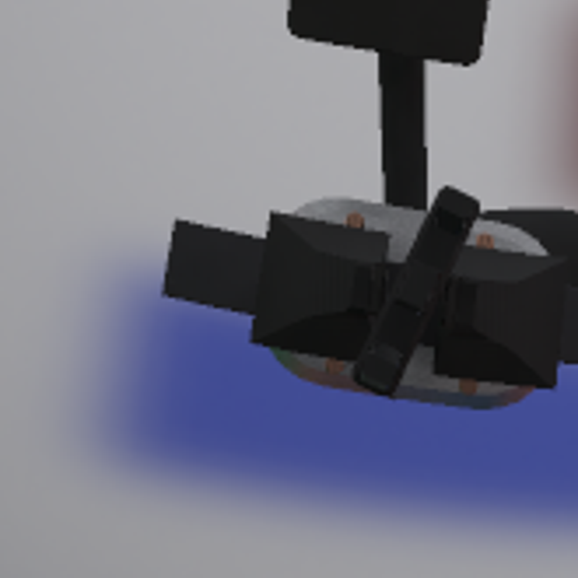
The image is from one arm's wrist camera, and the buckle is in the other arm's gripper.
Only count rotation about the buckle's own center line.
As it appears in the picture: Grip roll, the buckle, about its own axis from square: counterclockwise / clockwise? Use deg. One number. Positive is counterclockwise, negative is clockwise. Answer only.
-17
